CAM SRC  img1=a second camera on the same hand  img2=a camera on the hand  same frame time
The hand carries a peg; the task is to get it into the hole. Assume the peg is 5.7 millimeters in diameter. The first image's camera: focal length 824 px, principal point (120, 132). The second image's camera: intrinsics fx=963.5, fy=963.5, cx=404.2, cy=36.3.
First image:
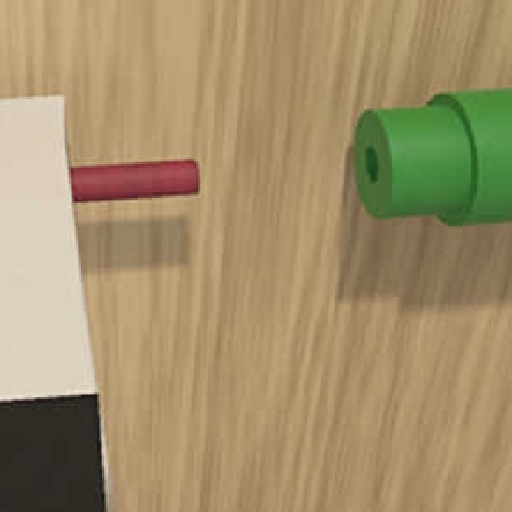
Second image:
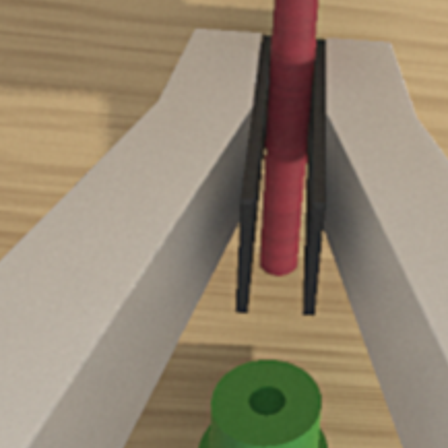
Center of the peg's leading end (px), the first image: (197, 176)
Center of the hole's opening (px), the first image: (371, 164)
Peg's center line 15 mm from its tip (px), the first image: (101, 183)
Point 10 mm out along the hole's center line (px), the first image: (309, 168)
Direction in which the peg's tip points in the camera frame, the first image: [1.00, -0.07, 0.05]
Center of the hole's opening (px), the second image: (267, 400)
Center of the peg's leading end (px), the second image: (278, 264)
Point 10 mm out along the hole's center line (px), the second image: (270, 353)
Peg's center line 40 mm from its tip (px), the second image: (295, 17)
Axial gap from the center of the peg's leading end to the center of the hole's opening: 27.9 mm
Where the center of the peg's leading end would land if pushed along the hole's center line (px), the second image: (268, 403)
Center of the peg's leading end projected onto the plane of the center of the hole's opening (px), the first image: (373, 164)

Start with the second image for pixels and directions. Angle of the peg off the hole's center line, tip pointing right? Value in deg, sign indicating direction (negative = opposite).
0.0

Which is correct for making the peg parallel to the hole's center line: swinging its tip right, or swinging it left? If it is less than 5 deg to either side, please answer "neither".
neither

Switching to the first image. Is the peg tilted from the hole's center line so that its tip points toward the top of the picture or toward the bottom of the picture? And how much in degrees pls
0.0 deg
